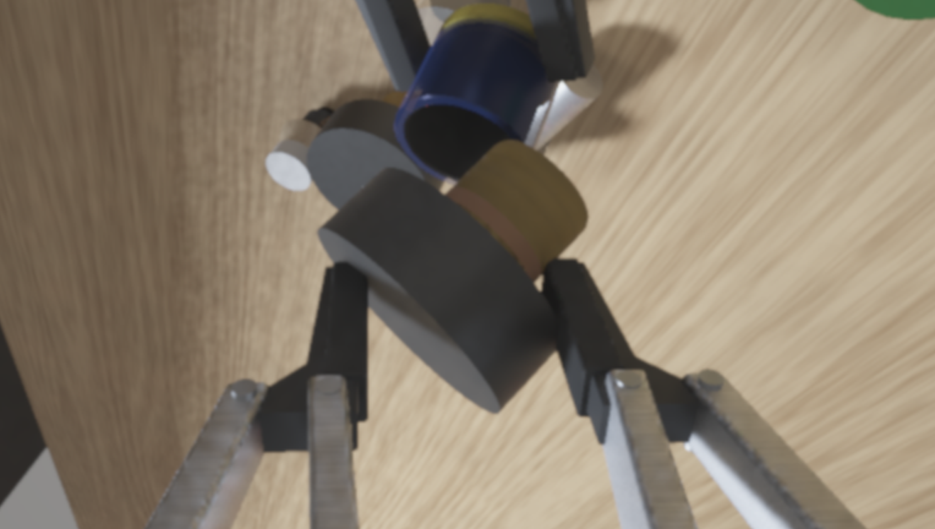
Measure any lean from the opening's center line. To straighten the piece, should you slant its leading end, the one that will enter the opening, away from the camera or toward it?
away
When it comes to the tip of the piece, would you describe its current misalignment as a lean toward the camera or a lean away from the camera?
Toward
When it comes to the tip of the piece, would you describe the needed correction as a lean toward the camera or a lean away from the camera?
Away
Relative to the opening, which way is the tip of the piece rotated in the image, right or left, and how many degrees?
Right, 22 degrees
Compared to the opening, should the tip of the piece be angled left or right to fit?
Left.
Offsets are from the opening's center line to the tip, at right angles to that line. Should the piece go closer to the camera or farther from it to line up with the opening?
Farther
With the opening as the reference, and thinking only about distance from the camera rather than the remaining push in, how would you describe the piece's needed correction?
Further from the camera
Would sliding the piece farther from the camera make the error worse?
No
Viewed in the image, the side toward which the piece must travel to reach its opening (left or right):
Left
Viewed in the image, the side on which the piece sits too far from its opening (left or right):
Right
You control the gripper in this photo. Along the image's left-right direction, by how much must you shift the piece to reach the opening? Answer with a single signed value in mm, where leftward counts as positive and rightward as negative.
+22.4 mm
